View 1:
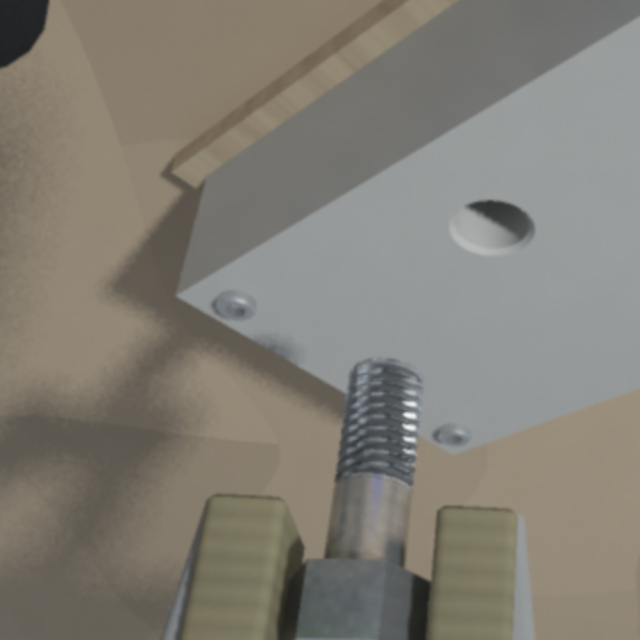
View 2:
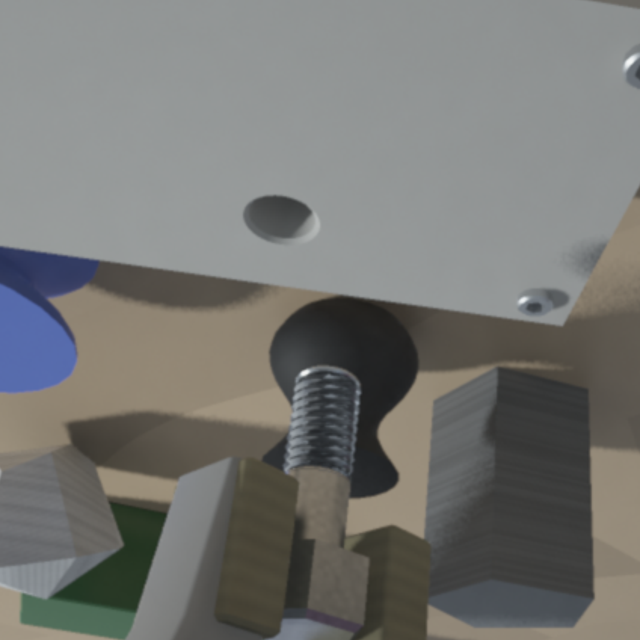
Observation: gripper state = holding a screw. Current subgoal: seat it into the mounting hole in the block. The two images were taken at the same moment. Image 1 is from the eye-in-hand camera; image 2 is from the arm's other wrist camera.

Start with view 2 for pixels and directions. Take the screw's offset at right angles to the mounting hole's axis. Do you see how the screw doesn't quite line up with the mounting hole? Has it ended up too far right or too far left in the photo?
It's ended up too far right.
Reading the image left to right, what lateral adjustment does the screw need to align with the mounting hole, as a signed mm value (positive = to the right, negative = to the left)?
-9 mm
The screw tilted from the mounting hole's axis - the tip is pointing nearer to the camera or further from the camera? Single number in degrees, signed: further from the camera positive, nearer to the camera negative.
0.9
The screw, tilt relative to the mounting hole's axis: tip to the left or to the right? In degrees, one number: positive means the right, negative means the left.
-0.6
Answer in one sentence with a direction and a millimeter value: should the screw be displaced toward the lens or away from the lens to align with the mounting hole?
It should be displaced 5 mm toward the lens.
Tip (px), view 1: [386, 375]
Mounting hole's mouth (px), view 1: [491, 228]
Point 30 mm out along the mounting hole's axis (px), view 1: [475, 469]
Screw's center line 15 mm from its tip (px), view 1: [371, 509]
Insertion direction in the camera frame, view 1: [0.07, -0.85, 0.52]
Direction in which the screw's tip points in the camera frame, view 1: [0.06, -0.86, 0.51]
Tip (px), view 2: [328, 381]
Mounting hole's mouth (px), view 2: [281, 221]
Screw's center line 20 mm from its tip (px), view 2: [309, 538]
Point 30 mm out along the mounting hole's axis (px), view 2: [242, 435]
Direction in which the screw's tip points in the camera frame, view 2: [0.07, -0.86, 0.50]
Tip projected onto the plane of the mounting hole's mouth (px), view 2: [345, 256]
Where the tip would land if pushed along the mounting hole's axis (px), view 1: [404, 233]
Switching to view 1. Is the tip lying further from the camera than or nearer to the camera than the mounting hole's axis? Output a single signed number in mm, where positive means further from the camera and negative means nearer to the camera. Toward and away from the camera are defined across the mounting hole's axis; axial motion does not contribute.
2
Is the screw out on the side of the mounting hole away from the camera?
Yes
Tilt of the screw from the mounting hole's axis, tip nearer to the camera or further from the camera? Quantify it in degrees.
1.1 degrees nearer
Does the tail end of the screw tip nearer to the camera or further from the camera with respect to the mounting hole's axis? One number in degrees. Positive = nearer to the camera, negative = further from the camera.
-1.1
